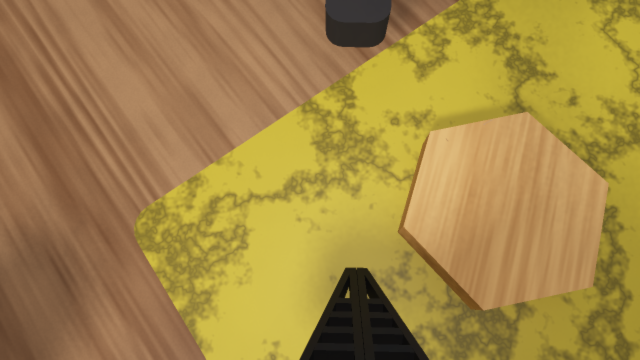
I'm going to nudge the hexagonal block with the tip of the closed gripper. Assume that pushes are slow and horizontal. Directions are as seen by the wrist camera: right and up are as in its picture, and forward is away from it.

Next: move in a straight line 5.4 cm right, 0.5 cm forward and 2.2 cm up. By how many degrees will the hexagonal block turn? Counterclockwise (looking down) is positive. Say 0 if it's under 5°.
0
